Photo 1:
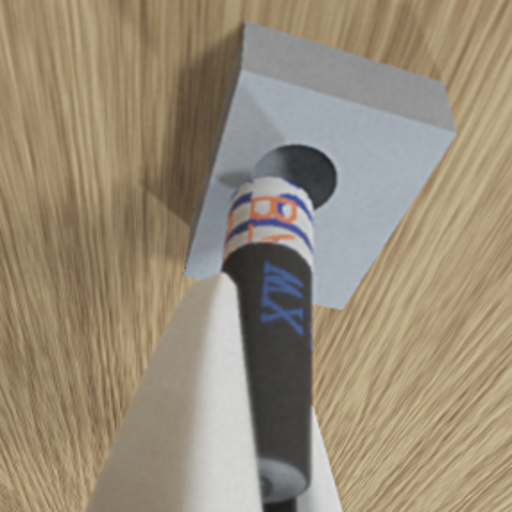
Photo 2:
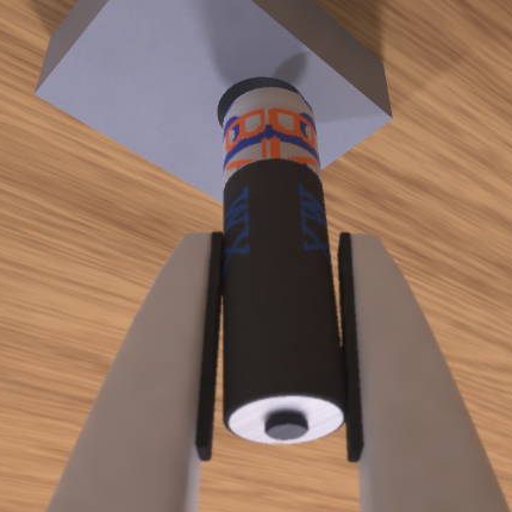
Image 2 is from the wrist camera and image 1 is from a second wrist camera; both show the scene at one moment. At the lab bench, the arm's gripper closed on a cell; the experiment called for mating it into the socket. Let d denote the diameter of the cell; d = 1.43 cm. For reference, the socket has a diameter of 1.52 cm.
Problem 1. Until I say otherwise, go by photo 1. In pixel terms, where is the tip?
(270, 210)
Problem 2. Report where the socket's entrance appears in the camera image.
(294, 181)
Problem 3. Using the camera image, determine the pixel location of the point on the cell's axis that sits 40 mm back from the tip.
(257, 411)
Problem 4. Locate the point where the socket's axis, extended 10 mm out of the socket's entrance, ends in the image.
(294, 220)
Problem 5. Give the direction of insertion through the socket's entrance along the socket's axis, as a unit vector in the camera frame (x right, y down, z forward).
[0.04, -0.82, 0.57]
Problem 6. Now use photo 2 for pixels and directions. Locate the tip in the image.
(269, 123)
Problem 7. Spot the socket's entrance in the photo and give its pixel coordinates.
(262, 114)
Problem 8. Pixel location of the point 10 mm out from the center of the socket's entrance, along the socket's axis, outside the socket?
(263, 157)
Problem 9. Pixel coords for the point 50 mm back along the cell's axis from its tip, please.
(286, 421)
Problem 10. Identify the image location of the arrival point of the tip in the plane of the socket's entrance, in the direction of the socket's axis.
(268, 94)
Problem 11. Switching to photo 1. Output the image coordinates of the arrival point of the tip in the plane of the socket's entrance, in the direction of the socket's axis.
(270, 185)
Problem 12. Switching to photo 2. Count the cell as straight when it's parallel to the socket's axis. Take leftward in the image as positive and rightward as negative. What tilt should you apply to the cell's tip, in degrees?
-1.6°
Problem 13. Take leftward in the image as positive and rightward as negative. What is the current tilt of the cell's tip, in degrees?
1.6°
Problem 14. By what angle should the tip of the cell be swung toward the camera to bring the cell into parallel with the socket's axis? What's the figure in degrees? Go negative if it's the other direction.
+0.9
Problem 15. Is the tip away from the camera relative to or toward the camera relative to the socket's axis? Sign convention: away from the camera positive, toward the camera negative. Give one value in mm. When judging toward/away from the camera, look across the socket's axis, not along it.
-4.0
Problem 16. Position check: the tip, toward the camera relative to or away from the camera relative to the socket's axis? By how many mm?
Toward, 4.0 mm
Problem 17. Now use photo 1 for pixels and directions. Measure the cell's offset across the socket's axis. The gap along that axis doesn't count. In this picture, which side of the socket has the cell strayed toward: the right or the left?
It has strayed toward the left.
